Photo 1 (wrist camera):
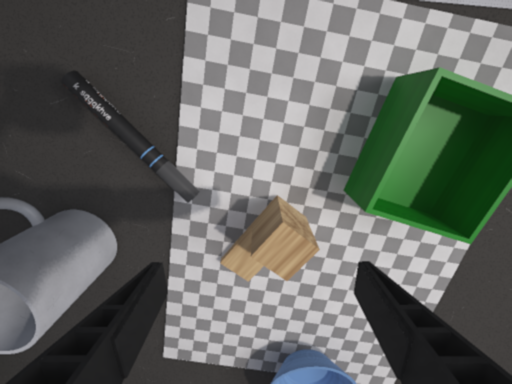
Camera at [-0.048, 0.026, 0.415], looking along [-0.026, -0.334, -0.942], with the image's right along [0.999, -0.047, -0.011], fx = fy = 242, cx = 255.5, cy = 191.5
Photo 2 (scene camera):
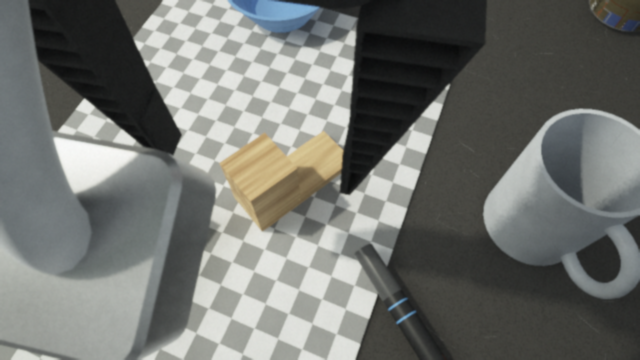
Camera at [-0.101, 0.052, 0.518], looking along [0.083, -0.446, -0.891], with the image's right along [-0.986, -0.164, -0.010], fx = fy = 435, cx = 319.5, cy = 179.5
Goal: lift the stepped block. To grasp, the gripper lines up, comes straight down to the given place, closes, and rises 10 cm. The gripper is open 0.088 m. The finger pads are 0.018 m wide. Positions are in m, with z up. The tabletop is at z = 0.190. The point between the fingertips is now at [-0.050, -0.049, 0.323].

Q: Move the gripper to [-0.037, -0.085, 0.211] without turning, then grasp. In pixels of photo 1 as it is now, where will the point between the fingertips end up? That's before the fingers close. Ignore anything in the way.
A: [275, 229]

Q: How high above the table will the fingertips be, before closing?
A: 0.021 m

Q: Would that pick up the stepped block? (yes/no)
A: yes

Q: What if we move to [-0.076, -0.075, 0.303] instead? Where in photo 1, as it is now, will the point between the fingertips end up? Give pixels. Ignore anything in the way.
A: [217, 291]

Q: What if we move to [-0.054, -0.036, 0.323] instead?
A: [250, 252]

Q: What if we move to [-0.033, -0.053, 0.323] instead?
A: [297, 282]

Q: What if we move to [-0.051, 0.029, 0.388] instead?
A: [223, 68]

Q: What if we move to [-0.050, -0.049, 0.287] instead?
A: [259, 237]

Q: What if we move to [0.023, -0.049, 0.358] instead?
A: [487, 342]

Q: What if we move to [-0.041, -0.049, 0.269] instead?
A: [272, 223]
